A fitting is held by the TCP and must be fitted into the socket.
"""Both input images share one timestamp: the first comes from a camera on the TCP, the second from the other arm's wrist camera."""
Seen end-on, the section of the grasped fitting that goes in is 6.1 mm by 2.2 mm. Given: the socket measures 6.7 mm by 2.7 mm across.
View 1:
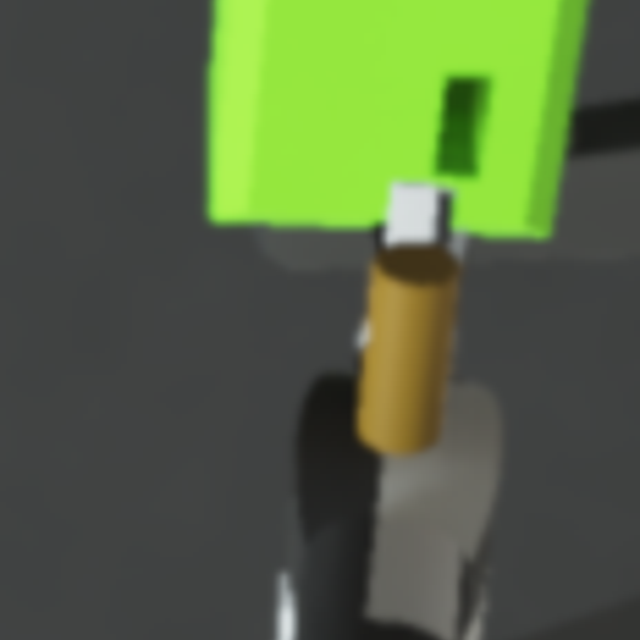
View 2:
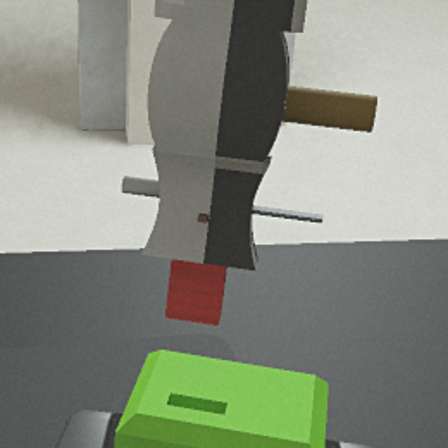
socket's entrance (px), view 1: (462, 126)
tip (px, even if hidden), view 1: (418, 247)
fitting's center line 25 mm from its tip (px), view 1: (388, 544)
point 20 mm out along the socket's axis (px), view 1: (488, 341)
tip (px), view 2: (192, 318)
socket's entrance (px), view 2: (197, 403)
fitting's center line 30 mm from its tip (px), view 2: (225, 50)
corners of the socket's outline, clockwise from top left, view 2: (170, 392), (227, 402), (224, 414), (166, 404)
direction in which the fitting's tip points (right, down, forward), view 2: [-0.10, 0.95, 0.29]
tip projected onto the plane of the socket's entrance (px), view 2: (185, 389)
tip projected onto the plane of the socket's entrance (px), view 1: (409, 153)
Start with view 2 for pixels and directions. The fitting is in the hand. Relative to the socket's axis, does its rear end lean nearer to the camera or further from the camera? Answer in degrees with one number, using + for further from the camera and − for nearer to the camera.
6
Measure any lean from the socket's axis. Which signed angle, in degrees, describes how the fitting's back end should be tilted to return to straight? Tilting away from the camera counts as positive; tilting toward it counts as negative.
-6°
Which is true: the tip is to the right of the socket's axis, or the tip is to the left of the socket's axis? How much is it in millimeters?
left, 2 mm
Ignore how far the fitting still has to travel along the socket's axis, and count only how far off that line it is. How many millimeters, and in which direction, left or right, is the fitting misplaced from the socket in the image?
2 mm, left
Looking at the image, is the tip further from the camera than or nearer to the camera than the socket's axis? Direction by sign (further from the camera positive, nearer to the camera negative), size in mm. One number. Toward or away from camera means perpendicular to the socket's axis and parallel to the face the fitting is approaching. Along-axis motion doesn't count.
3
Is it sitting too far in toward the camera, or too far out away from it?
Too far out away from it
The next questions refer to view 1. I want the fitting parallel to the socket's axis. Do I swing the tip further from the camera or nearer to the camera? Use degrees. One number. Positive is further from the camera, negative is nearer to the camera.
-1
